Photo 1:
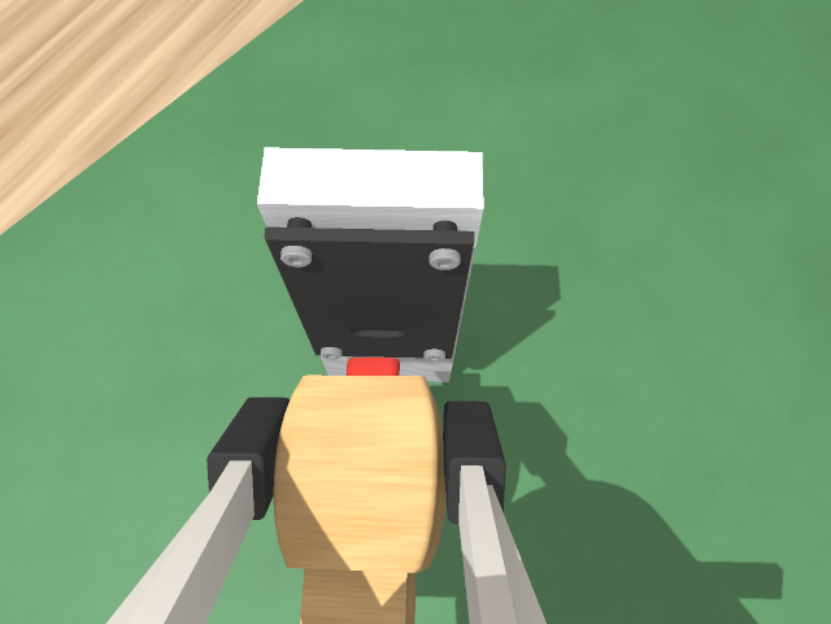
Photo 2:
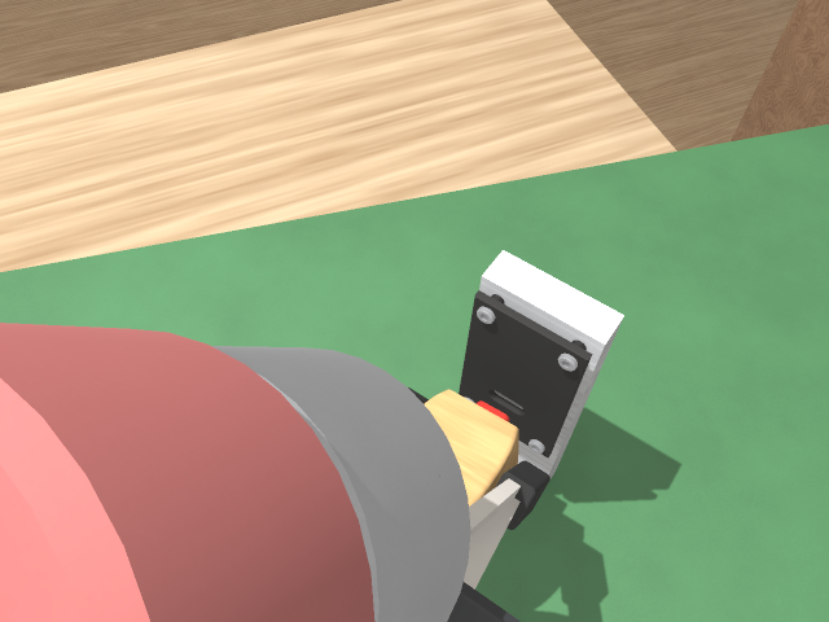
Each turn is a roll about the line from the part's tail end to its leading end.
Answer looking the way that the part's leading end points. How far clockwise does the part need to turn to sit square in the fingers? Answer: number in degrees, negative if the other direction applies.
7

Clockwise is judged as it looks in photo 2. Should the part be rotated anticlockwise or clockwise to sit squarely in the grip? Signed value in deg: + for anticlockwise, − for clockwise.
-7

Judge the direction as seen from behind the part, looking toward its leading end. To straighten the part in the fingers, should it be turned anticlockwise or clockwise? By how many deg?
7° clockwise
